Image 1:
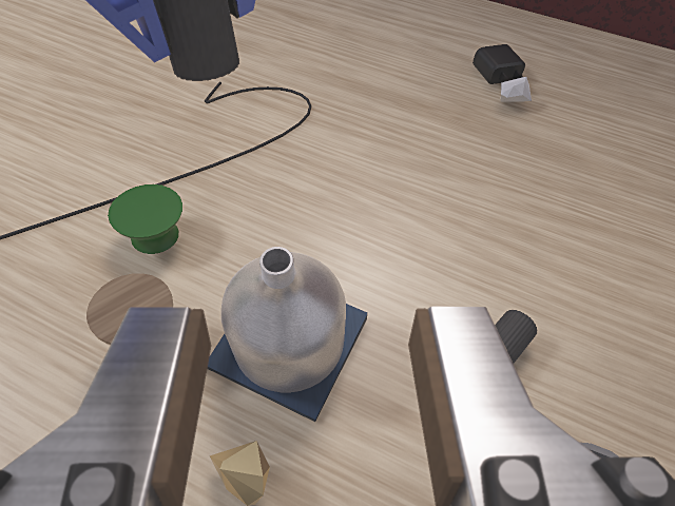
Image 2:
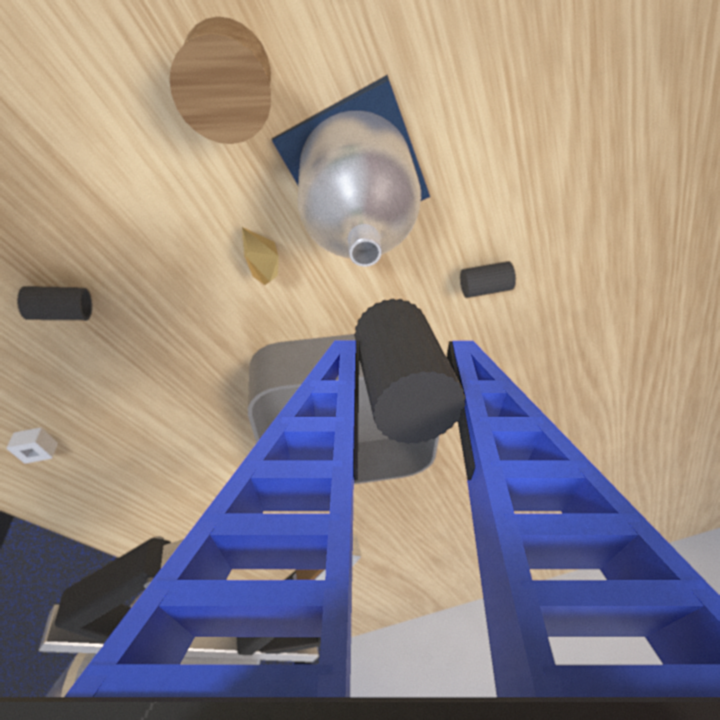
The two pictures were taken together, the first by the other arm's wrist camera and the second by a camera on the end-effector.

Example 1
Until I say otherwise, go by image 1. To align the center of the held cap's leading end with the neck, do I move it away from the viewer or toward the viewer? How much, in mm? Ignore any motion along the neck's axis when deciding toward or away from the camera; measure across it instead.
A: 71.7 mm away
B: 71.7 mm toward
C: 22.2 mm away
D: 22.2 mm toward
D
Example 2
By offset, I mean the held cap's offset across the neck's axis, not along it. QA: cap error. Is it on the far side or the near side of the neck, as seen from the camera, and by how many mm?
Far side, 22.2 mm
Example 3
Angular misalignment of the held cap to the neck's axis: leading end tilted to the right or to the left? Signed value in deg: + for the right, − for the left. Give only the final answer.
1
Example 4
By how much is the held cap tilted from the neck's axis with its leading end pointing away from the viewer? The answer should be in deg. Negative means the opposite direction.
-13
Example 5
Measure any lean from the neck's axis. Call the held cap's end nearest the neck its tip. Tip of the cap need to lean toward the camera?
No
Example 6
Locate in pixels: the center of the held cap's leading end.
[206, 66]
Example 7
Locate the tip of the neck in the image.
[276, 260]
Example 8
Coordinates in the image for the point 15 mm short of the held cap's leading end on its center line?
[192, 9]
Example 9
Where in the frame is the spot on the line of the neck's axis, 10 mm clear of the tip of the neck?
[274, 245]
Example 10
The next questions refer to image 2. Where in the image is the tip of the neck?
[365, 253]
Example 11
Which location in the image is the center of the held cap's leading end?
[391, 331]
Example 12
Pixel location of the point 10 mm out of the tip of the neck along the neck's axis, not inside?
[367, 268]
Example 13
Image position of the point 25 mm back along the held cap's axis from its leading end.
[414, 395]
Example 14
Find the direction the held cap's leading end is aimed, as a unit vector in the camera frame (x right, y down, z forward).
[-0.15, -0.57, 0.81]
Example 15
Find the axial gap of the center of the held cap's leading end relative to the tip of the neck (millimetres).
70.1 mm
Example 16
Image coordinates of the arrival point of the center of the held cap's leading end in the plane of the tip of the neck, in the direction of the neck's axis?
[369, 193]
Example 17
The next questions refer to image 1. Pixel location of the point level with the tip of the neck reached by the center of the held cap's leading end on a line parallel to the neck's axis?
[242, 218]
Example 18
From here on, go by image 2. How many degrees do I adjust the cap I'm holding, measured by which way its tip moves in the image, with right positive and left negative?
6°
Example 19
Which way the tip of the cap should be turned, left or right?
It should be turned to the right.
